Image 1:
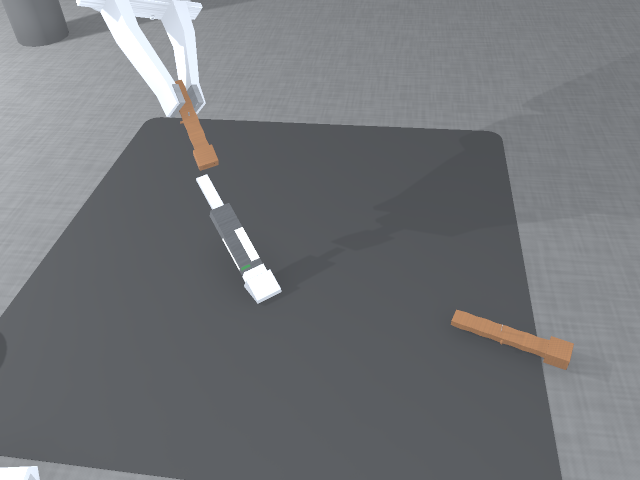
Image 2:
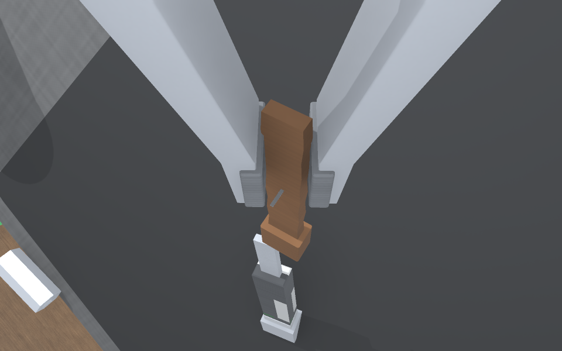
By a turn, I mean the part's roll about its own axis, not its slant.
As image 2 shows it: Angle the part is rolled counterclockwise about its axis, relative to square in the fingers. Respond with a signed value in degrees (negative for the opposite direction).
-30

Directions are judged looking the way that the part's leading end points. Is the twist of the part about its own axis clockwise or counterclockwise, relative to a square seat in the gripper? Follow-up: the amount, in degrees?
Clockwise, 30 degrees

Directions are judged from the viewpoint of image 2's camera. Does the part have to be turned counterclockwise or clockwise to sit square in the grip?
Counterclockwise
